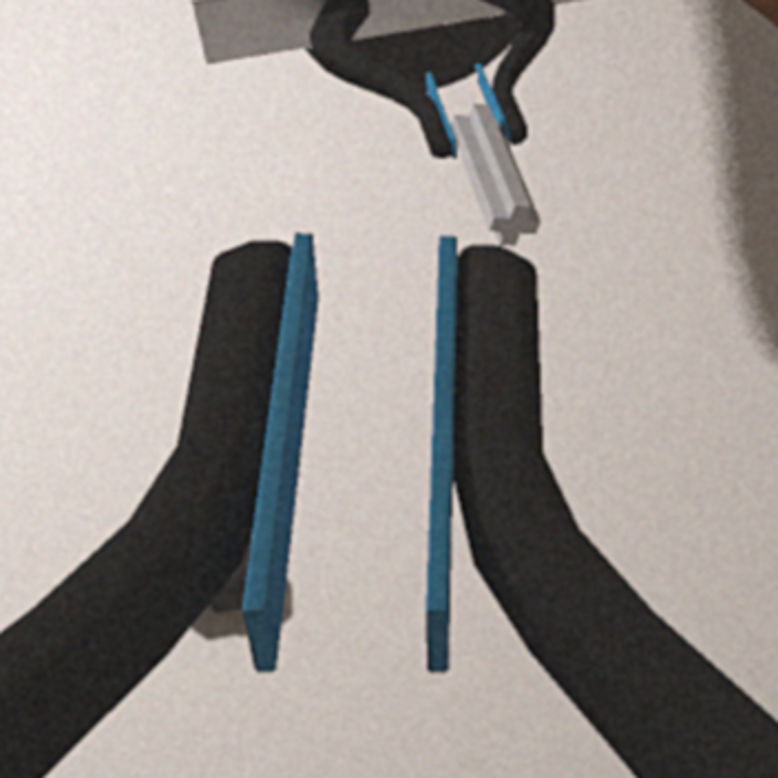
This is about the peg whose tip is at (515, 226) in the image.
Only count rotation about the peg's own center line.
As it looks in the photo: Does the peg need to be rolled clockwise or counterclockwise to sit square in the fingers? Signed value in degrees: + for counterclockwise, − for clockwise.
20
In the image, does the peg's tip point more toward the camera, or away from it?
Toward
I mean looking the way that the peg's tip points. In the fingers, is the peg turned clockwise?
No
